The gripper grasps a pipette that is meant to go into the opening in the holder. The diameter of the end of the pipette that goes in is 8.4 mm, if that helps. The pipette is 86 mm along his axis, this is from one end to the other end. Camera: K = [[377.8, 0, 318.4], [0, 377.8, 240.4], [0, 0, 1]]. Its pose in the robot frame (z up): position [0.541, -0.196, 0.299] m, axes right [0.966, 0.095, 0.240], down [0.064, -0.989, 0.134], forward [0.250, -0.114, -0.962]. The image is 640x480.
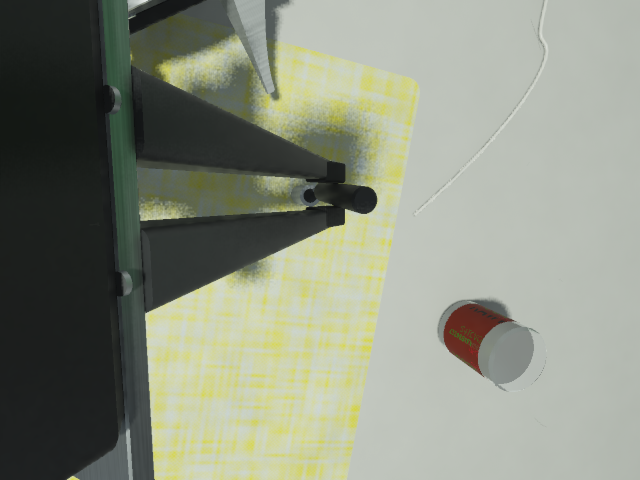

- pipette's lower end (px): (313, 189)
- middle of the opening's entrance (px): (310, 195)
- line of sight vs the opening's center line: 13°
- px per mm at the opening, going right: 1.6
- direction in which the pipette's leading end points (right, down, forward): [-0.24, -0.18, 0.95]

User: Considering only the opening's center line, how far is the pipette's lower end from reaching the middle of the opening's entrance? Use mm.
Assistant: Unclear when looking along the axis: about 0 to 13 mm. A look from the side would settle it.
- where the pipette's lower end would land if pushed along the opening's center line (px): (310, 189)
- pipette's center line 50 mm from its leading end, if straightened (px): (337, 190)
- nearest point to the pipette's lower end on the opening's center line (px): (313, 196)

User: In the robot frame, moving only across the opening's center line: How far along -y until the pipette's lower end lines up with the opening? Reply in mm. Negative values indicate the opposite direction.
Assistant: +4

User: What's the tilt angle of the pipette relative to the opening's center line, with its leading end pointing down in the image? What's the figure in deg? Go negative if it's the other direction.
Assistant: -3

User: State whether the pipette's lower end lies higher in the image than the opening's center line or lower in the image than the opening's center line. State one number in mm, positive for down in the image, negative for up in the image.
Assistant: -4

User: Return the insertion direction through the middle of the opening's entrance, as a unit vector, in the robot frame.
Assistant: [0.00, 0.00, -1.00]

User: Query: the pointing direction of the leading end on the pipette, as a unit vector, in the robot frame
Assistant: [-0.01, 0.04, -1.00]

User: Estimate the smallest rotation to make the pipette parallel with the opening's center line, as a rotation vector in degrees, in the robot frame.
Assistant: [-3, 0, 0]
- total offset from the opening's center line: 4 mm
